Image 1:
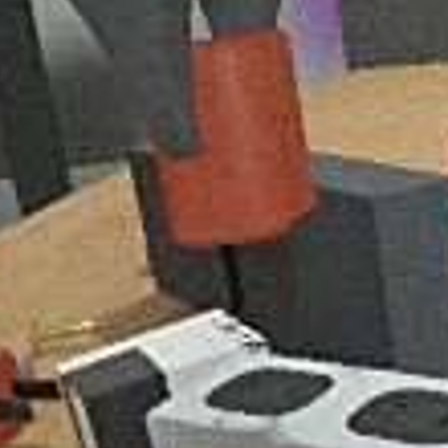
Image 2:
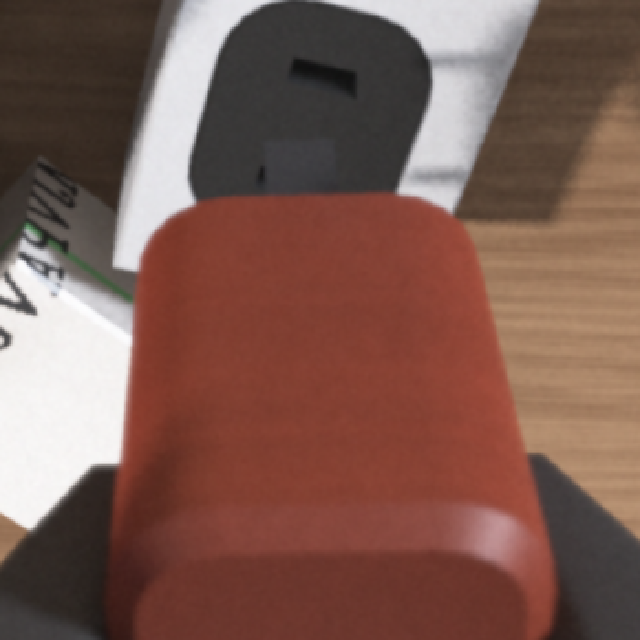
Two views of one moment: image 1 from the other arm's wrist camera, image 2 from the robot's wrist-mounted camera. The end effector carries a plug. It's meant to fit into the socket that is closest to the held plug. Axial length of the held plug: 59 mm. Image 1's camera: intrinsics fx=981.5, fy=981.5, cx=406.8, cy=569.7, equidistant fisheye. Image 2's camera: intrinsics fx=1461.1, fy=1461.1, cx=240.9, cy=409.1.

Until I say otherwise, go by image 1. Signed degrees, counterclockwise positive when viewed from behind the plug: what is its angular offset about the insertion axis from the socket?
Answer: +16
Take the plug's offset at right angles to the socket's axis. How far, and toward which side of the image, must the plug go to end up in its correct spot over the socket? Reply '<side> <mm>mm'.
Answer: left 2mm
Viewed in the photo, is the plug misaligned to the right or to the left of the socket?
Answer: Right
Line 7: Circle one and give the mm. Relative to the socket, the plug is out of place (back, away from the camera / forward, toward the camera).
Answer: Back, away from the camera, 1 mm
